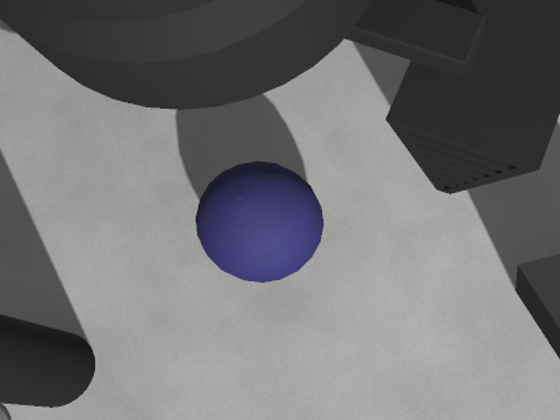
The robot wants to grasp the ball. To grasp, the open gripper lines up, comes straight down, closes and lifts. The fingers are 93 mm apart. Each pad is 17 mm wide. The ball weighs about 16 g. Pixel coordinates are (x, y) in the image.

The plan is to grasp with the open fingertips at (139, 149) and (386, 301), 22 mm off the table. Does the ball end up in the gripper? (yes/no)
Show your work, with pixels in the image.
Way in: clear.
The fingers overlap it by 15 mm from their tips.
Width at the pads: 35 mm
Once gripped, the pads press on it about 10° from head-on.
Weight: about 16 g
Center of mass: (261, 222), 1 mm horizontally from the middle of where it's gripped
The pads can hold that.
Answer: yes
